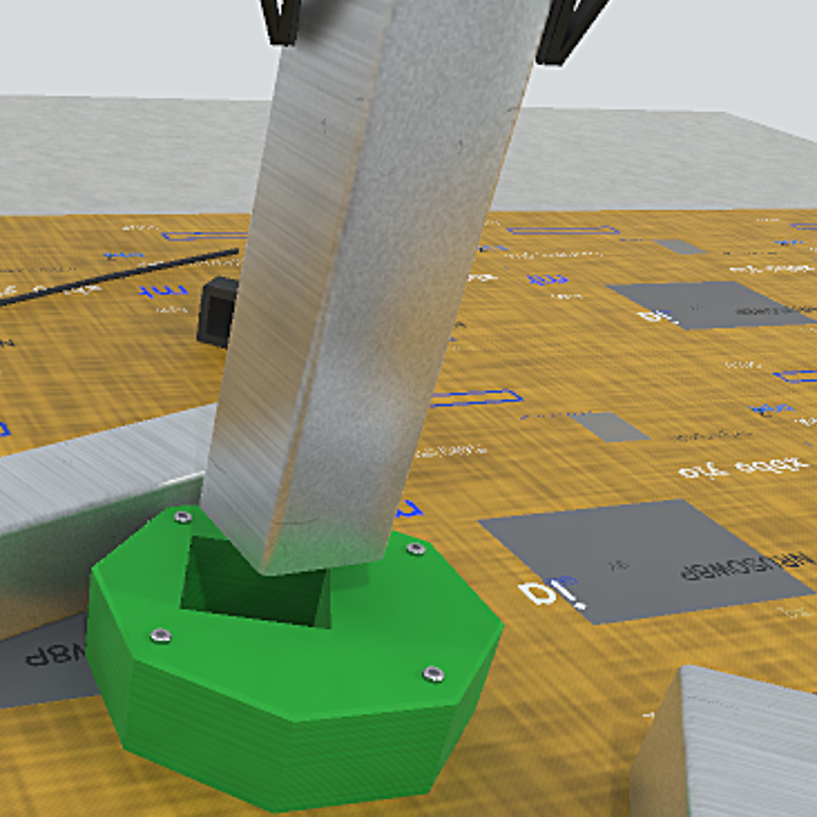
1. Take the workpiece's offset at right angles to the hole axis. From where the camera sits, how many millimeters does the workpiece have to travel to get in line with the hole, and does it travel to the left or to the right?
5 mm, to the left
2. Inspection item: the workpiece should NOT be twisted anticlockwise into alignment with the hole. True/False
True
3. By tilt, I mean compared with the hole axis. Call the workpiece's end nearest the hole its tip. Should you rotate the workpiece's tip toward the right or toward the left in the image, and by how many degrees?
Toward the right, 2°
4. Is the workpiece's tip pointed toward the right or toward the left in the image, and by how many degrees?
Toward the left, 2°
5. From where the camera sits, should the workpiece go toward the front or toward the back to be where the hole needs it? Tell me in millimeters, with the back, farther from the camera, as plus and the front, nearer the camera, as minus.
-3 mm
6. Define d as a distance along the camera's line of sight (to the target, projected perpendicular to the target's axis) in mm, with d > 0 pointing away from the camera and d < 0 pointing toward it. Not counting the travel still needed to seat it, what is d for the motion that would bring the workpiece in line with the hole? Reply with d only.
-3
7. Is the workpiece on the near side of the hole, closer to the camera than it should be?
No
